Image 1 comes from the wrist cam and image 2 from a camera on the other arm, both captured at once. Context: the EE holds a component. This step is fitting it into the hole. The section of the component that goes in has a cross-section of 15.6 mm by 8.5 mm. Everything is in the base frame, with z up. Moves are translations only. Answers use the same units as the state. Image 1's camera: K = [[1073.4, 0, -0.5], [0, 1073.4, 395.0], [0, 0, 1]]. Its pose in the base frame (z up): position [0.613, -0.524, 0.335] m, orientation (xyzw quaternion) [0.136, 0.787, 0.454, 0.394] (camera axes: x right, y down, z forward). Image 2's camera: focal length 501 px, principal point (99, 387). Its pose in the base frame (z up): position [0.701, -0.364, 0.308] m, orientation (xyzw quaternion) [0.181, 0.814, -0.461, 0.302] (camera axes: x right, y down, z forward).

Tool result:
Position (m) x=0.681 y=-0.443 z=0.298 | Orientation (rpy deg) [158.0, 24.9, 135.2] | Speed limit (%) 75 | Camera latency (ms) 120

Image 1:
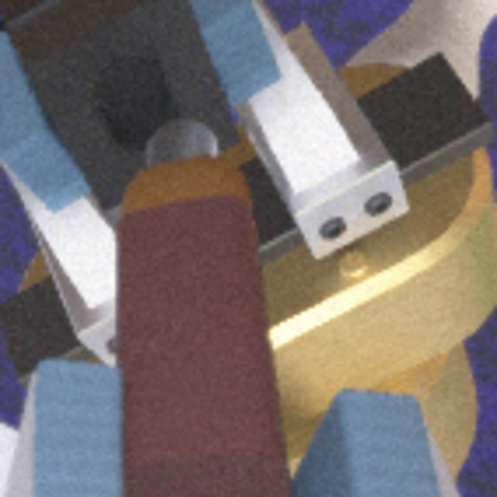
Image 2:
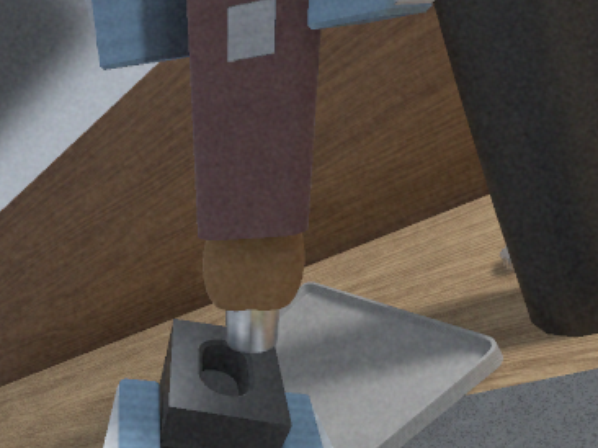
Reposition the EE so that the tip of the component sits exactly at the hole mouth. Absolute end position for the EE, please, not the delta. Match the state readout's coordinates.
x=0.689 y=-0.448 z=0.292

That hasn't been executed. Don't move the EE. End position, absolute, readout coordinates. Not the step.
x=0.681 y=-0.443 z=0.298
